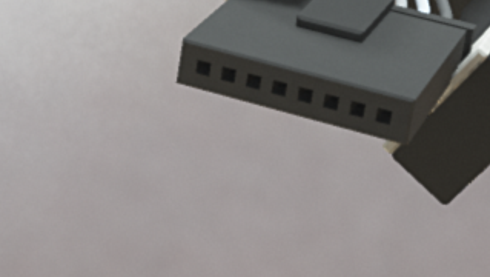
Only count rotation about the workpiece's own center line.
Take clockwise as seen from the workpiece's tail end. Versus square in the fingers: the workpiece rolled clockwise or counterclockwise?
clockwise
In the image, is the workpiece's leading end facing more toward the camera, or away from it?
toward
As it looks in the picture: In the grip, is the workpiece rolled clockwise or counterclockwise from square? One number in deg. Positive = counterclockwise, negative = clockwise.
31
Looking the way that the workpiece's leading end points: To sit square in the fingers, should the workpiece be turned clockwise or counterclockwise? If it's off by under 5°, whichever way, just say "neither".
counterclockwise
